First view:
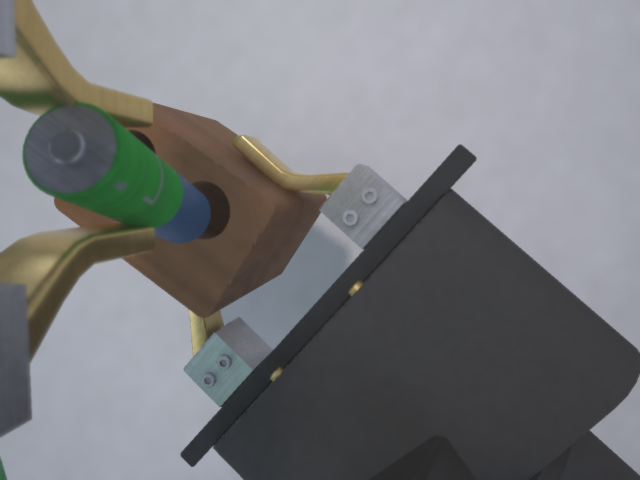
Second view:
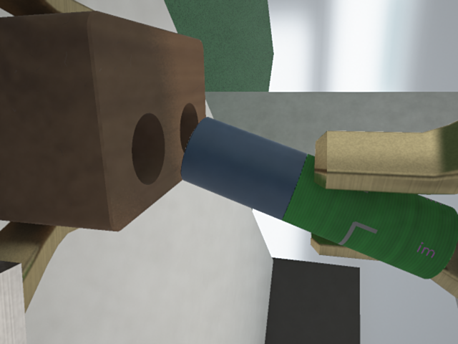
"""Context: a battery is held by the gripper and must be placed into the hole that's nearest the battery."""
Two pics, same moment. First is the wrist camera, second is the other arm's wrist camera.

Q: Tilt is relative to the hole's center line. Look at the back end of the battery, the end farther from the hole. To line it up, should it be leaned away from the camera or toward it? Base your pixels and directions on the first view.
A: Away
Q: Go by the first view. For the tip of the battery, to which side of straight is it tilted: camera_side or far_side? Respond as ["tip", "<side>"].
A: ["tip", "far_side"]
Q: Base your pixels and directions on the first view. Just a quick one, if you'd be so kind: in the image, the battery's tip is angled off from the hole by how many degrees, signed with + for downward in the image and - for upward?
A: +13°
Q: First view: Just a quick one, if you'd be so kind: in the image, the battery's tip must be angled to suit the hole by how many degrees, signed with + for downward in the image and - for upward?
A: -13°
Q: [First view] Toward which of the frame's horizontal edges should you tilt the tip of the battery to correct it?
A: Toward the top edge
